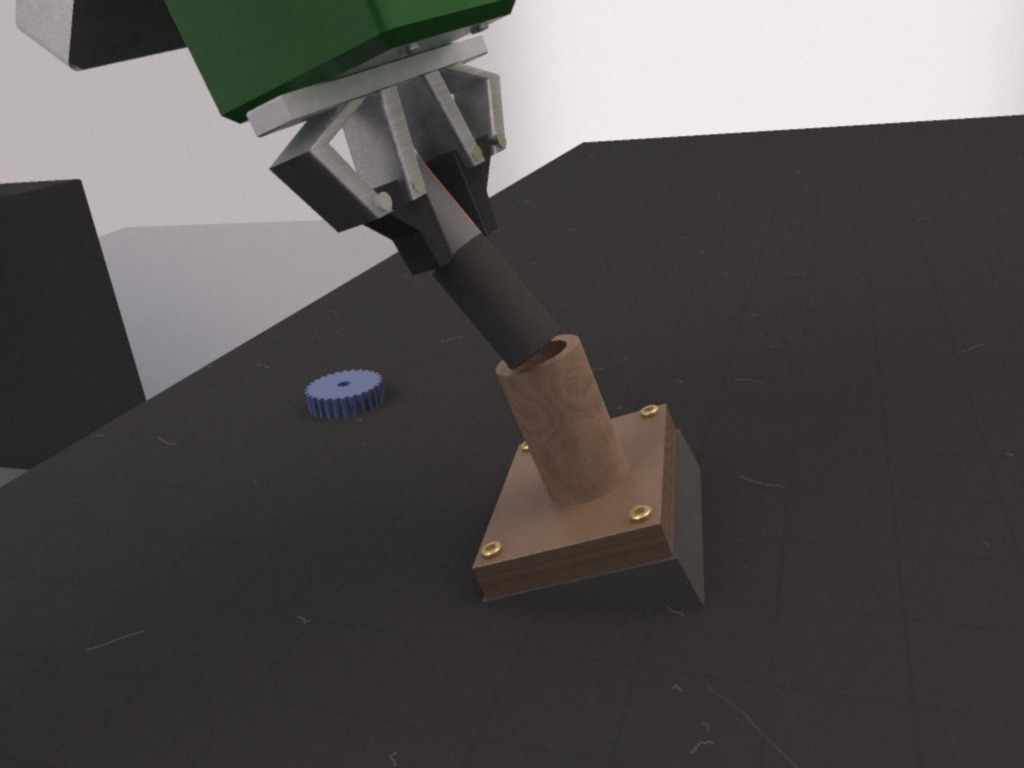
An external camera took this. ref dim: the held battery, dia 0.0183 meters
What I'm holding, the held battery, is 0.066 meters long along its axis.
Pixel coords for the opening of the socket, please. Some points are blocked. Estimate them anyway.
(537, 354)
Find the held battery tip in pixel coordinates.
(536, 350)
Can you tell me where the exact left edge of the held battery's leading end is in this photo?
(512, 370)
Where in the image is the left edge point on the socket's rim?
(507, 366)
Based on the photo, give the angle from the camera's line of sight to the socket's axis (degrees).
73°
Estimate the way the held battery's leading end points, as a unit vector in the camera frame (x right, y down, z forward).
[0.64, 0.76, 0.10]
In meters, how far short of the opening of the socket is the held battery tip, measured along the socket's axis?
0.0032 m
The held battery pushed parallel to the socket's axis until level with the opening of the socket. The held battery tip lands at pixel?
(540, 360)
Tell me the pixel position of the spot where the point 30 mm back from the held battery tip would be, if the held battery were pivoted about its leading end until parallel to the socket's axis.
(497, 253)
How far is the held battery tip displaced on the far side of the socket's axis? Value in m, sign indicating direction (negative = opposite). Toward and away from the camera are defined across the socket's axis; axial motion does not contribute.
-0.0064
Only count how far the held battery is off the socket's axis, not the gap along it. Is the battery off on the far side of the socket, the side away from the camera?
No
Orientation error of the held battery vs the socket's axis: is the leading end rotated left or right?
right
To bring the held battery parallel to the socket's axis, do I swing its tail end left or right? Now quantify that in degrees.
right, 17°
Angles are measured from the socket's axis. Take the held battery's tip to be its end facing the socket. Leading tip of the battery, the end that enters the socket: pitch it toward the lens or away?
Away
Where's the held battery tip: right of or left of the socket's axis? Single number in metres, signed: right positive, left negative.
0.0004
